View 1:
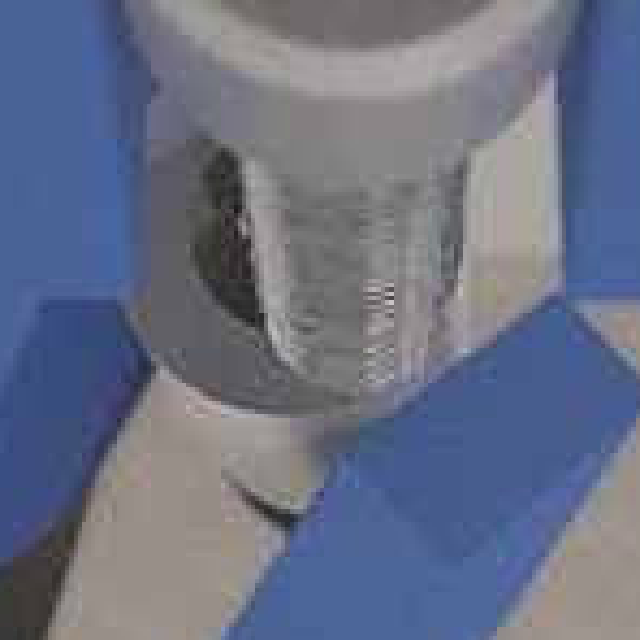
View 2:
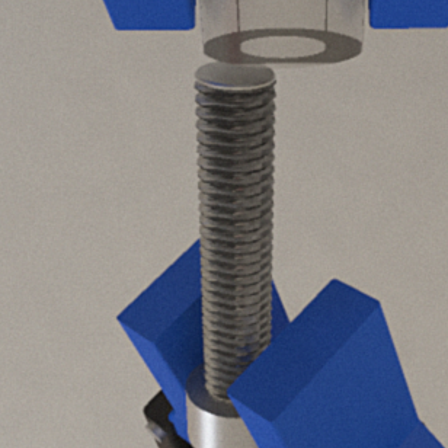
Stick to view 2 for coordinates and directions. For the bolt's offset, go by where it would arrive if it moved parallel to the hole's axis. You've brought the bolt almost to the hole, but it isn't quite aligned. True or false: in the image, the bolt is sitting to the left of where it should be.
True

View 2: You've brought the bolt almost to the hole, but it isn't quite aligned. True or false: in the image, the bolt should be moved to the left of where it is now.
False

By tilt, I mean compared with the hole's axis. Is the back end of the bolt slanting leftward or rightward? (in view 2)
It slants leftward.

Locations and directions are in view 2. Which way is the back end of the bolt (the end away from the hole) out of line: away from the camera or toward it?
Away from the camera
